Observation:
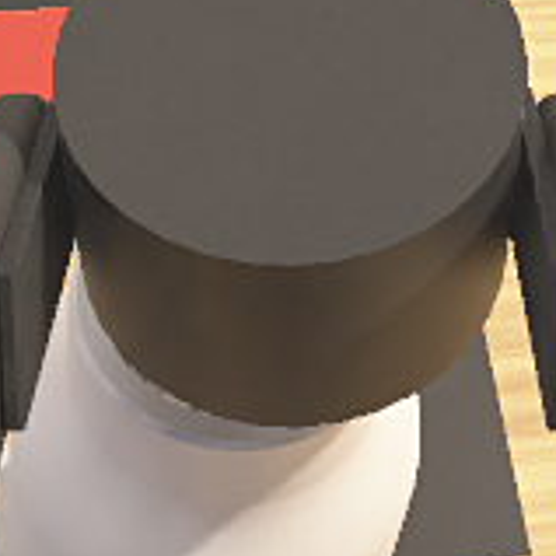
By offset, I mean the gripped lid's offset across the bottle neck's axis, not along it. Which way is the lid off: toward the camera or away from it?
Toward the camera, 0.8 mm.
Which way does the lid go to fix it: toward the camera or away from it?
Away from the camera, 0.8 mm.
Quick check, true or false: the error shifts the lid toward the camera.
True
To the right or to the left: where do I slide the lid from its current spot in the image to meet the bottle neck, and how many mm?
To the left, 3.3 mm
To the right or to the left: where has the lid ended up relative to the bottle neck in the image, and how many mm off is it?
To the right, 3.3 mm
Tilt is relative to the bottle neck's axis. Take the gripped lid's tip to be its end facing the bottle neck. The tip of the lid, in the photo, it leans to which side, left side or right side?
right
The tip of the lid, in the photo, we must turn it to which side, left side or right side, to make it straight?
left
